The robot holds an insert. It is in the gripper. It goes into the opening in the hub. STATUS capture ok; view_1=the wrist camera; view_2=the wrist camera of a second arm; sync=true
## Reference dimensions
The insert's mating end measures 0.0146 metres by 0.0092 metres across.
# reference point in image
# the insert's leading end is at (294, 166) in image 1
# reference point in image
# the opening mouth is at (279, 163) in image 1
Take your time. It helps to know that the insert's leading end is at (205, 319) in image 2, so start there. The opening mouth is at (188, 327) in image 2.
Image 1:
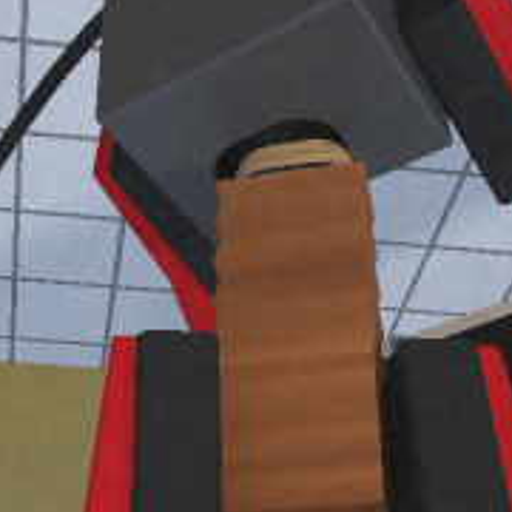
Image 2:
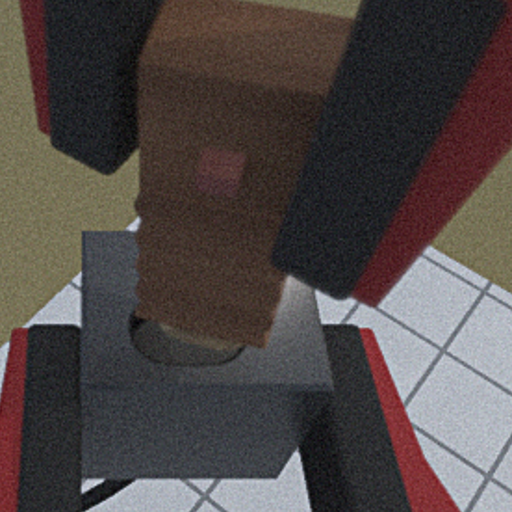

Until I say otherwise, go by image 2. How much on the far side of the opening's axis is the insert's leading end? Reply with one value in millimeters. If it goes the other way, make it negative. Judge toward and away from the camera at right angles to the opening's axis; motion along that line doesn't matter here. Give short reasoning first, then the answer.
Image 2: tip at (205, 319), opening at (188, 327)
Image 1: tip at (294, 166), opening at (279, 163)
Let g be the gap along the axis, d the offset away from image 2's camera, and s the offset to the right in image 2
s ≈ 2.1 mm
In image 2 it looks 1.8 mm out along the axis: 0.52 g + 0.85 d - 0.02 s = 1.8
In image 1 it looks 0.5 mm out along the axis: 0.69 g - 0.71 d - 0.12 s = 0.5
Solving: g = 2.0 mm, d = 0.9 mm
Answer: +0.9
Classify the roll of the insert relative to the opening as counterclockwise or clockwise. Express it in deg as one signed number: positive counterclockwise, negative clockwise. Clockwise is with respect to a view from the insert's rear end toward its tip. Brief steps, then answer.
Across its tip, its midline runs from (160, 307) to (252, 331)
Matched to the opening, that would run from (158, 321) to (253, 317)
So it's rolled about 19° clockwise
Answer: -19
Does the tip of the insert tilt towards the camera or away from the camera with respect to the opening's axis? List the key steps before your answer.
If it were straight, the insert would be seen about 33° from end-on
It's seen about 30° from end-on
Its rear end leans 33 - 30 = 3° towards the camera, so its tip points away from the camera
Answer: Away
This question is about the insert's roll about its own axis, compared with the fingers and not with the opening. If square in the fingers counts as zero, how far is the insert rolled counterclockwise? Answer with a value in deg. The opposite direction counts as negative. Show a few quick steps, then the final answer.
Across its tip, its midline runs from (160, 307) to (252, 331)
Square in the fingers, that would run from (166, 297) to (247, 342)
So it's rolled about 17° counterclockwise
Answer: +17
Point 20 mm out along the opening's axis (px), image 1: (288, 281)
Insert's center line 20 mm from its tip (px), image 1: (298, 293)
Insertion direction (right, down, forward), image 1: [0.01, -0.76, 0.65]
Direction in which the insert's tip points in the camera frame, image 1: [0.05, -0.80, 0.60]
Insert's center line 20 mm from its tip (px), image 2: (218, 238)
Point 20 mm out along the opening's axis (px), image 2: (207, 245)
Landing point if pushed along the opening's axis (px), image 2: (203, 326)
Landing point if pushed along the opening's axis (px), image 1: (294, 155)
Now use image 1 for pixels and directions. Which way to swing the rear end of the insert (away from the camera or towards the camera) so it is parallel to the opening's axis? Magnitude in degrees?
3° towards
